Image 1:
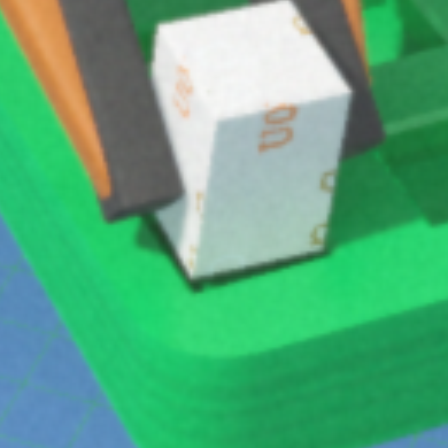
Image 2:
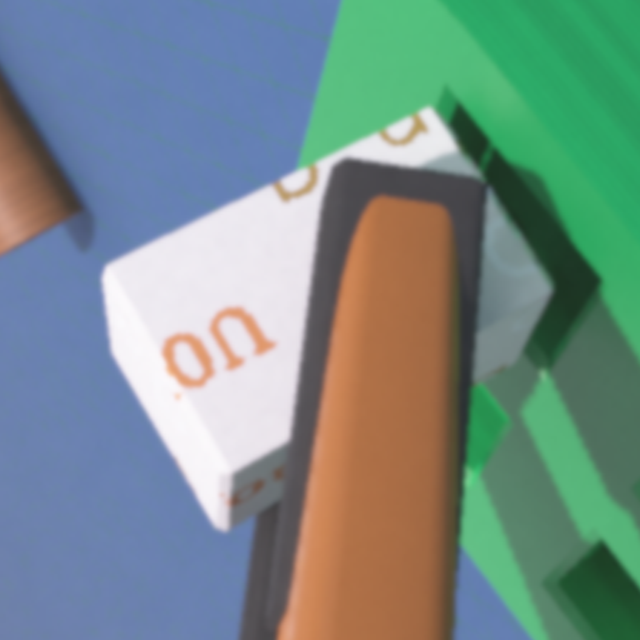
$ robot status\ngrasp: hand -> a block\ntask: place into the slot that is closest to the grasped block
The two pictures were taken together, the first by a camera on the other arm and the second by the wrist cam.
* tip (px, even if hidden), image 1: (228, 219)
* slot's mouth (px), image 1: (233, 223)
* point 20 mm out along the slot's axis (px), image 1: (234, 72)
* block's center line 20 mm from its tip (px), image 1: (251, 75)
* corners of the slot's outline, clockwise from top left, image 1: (136, 197), (270, 161), (332, 249), (194, 288)
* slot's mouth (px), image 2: (497, 238)
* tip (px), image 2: (480, 237)
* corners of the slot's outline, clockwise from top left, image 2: (450, 98), (597, 281), (540, 366), (409, 201)
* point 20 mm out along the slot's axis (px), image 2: (241, 402)
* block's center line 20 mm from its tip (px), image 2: (202, 386)
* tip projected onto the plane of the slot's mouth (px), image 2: (495, 227)
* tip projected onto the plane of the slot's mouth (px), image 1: (228, 228)
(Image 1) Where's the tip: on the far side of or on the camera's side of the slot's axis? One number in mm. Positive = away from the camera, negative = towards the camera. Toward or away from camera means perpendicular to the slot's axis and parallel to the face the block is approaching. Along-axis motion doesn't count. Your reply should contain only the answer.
-1
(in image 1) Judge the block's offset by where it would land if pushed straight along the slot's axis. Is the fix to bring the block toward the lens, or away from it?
Away from the lens, 1 mm.
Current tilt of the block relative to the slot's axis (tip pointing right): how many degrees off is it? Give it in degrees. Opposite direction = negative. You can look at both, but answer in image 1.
-6
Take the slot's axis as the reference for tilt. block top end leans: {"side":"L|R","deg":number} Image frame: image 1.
{"side":"R","deg":6}
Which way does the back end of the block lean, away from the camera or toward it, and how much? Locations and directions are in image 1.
Toward the camera, 3 degrees.
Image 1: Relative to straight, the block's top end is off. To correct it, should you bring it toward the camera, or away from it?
away
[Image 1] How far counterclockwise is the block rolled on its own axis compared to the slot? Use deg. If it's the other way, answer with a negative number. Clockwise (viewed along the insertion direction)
0
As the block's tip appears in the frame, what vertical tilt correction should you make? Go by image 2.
Tip tilted up
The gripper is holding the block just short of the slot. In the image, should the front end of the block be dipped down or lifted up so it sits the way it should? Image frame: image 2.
up
